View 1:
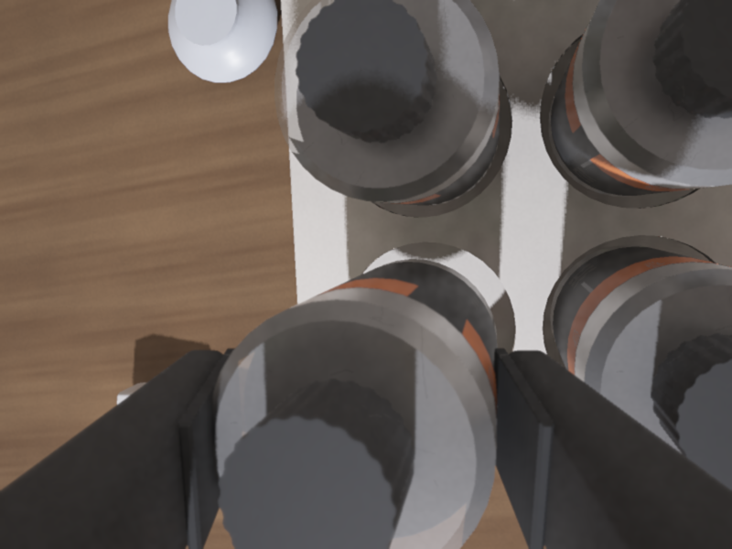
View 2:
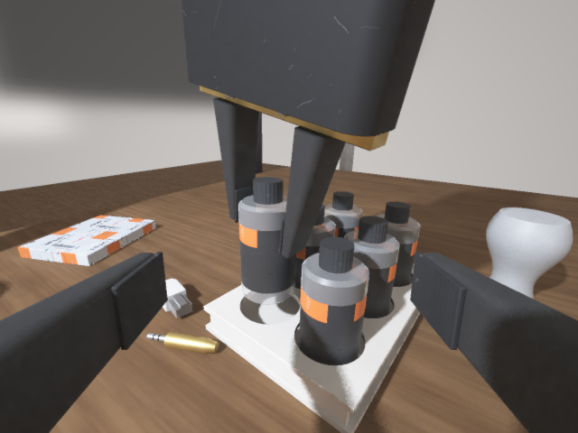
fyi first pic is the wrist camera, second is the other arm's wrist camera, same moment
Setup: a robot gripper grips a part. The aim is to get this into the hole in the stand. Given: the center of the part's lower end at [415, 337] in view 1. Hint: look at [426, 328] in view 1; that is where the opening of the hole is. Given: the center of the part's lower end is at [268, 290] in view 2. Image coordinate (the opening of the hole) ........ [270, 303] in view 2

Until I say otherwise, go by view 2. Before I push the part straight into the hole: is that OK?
Yes. It's lined up and straight, so push it straight in.
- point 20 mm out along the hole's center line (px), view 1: [414, 348]
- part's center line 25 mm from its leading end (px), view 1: [394, 368]
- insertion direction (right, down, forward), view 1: [0.22, -0.11, 0.97]
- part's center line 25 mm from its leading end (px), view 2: [268, 255]
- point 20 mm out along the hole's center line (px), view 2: [270, 277]
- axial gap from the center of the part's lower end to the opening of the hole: 9.9 mm
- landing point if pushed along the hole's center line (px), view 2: [268, 302]
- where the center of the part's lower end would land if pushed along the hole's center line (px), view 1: [421, 328]

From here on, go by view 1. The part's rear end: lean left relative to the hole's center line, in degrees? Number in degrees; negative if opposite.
0

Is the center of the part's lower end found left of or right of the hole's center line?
left

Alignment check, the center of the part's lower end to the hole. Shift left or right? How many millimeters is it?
1.2 mm right
